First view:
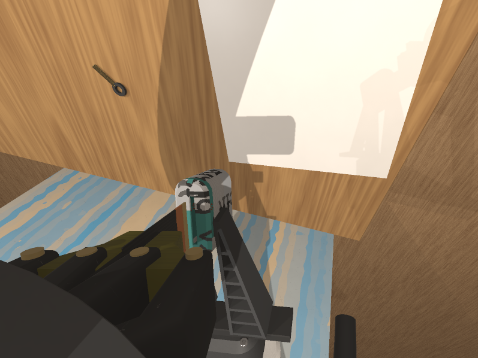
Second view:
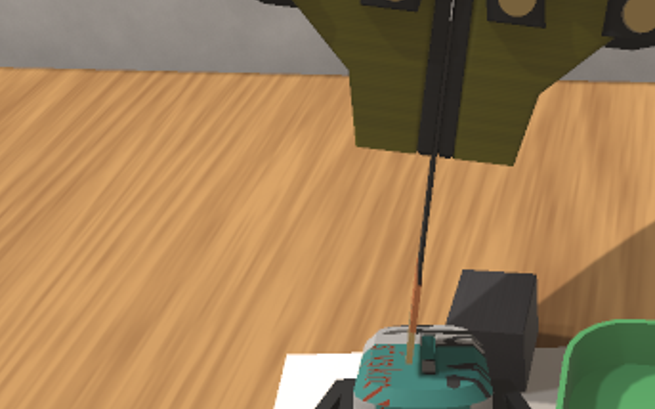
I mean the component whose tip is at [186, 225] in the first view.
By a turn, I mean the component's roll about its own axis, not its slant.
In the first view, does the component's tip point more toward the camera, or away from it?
Away

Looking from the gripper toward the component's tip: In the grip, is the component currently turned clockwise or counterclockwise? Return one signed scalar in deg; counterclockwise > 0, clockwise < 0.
0
